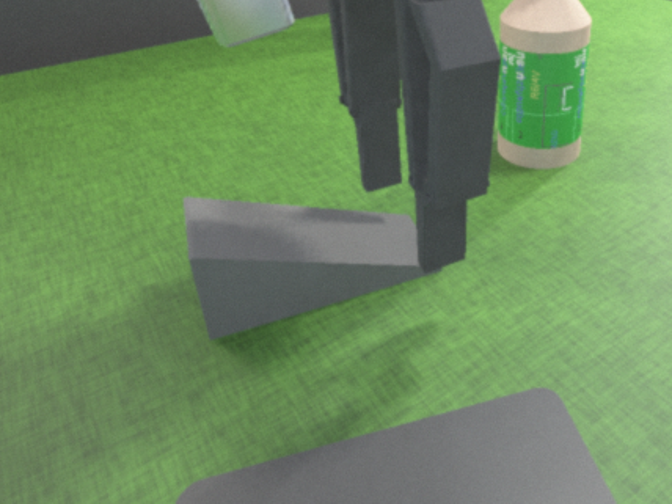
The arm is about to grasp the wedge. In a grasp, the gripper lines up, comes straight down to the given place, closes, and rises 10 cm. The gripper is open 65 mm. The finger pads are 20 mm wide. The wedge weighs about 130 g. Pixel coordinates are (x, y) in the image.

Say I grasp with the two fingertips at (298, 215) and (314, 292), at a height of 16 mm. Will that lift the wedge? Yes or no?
Yes
